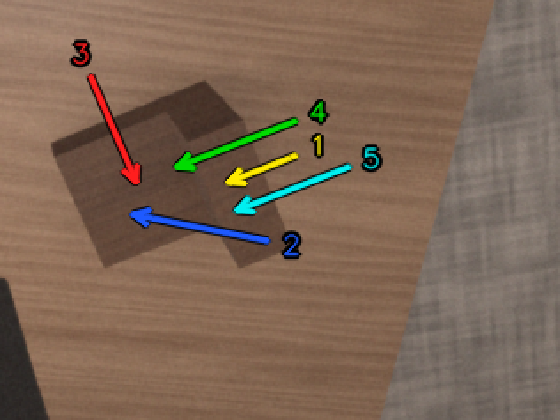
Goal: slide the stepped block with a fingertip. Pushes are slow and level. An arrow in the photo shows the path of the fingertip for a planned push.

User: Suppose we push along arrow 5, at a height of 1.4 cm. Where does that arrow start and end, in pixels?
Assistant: From [348, 167] to [237, 210]

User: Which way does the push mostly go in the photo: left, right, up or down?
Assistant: left

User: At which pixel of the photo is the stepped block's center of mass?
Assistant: [180, 175]

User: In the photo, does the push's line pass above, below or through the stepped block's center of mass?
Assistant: Below it

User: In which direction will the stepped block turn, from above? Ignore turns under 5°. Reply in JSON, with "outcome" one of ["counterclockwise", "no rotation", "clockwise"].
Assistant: {"outcome": "clockwise"}
